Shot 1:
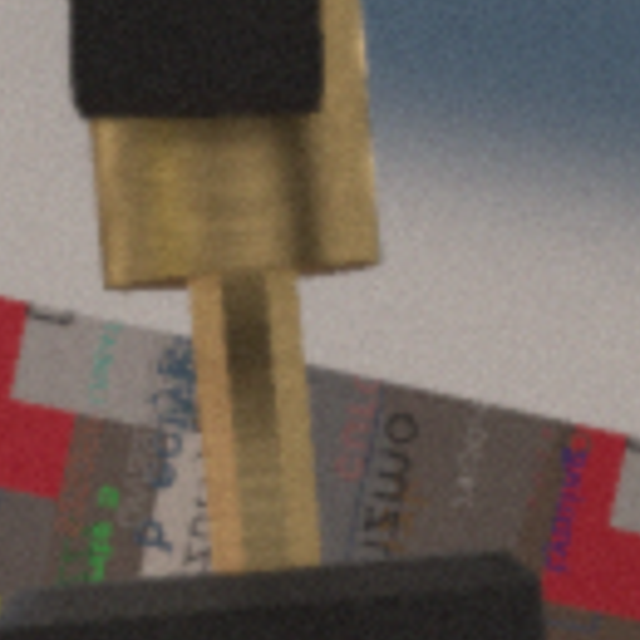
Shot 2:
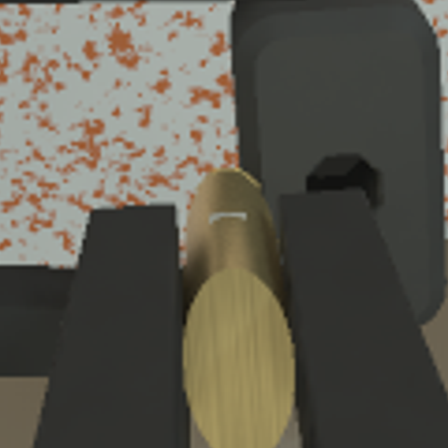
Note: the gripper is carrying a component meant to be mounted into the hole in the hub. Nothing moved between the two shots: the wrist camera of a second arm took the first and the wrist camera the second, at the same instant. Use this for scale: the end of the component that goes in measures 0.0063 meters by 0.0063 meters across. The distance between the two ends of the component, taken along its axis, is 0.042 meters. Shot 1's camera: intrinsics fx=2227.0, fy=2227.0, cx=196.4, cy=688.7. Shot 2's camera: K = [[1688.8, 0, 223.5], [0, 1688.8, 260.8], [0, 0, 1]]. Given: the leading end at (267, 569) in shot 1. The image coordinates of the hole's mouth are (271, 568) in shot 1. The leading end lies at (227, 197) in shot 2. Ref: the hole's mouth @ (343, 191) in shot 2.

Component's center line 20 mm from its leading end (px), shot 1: (237, 224)
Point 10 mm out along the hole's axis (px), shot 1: (258, 410)
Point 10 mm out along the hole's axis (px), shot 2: (353, 223)
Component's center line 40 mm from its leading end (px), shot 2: (238, 357)
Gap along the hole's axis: 0 mm
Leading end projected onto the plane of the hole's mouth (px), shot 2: (227, 197)
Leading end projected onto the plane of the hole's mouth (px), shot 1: (267, 571)
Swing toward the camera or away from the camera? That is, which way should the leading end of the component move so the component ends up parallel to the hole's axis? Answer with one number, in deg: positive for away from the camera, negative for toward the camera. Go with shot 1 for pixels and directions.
0
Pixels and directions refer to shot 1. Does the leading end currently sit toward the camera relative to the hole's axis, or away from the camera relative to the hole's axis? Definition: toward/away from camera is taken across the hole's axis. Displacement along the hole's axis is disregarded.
Toward
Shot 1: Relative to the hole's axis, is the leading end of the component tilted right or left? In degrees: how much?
0°
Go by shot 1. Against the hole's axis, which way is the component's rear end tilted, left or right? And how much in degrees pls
0°
